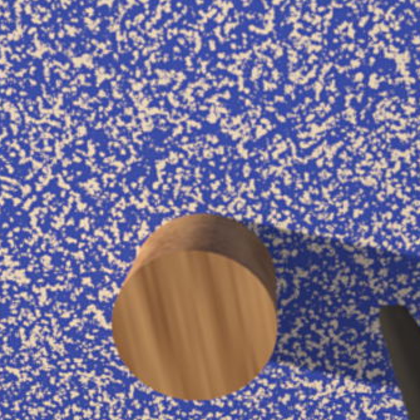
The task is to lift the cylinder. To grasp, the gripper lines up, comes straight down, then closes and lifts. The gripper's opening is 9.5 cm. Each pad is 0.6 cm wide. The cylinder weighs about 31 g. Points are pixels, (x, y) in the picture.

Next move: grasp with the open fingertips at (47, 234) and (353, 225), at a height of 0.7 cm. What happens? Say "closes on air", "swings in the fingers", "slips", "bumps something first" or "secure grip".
slips
